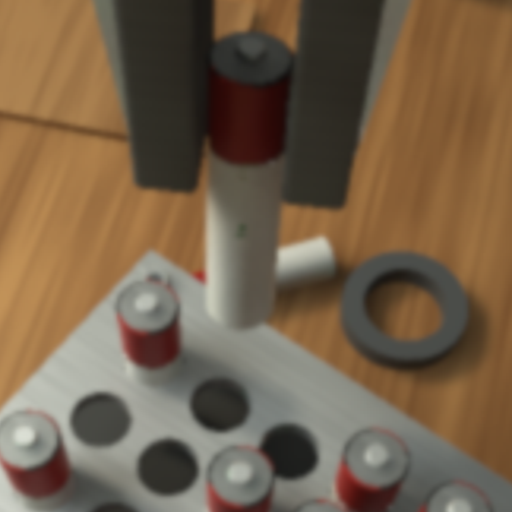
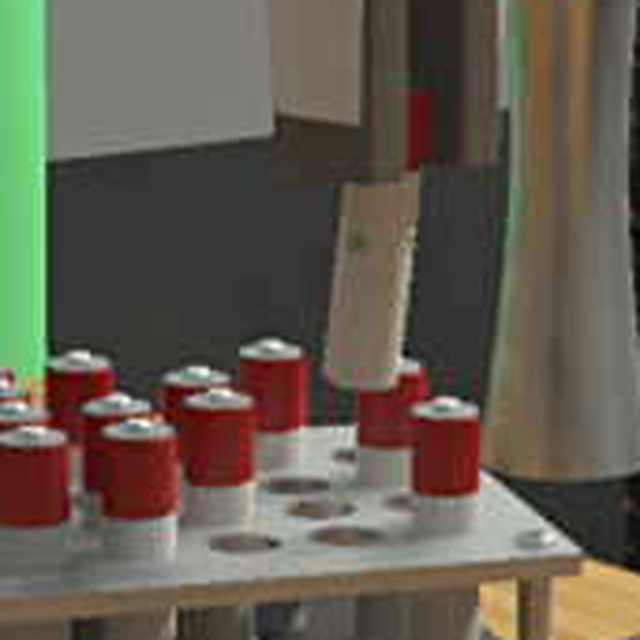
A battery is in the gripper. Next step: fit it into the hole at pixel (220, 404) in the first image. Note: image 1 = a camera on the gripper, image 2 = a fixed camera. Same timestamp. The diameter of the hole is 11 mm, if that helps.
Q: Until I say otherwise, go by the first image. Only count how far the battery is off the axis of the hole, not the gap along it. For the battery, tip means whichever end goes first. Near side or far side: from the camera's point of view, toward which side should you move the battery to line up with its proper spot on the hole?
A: Near side

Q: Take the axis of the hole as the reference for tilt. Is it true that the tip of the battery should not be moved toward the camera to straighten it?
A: Yes

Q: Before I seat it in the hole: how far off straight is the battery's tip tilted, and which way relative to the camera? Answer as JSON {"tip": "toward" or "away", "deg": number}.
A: {"tip": "toward", "deg": 8}

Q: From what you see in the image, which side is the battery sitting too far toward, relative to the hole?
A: The right

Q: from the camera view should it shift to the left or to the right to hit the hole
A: to the left

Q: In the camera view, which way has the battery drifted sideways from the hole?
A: To the right
